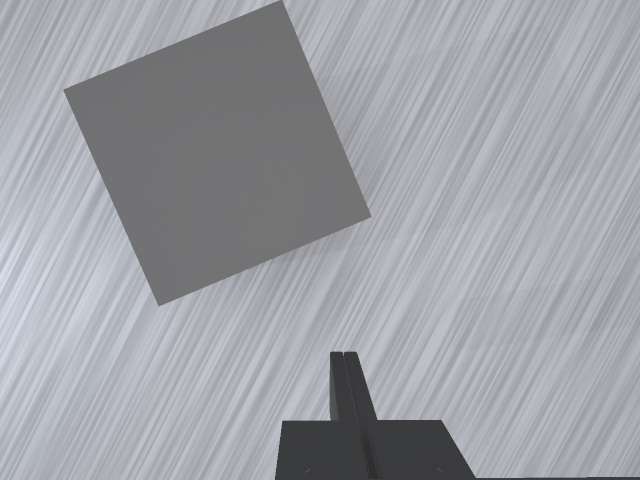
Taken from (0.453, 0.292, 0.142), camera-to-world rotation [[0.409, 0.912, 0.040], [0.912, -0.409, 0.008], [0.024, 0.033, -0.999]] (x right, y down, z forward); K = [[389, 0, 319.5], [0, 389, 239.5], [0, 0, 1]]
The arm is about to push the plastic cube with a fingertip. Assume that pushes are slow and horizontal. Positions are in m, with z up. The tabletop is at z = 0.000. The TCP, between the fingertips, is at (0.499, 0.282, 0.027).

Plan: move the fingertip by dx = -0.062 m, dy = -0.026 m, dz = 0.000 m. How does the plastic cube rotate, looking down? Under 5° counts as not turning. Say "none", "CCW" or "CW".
CW
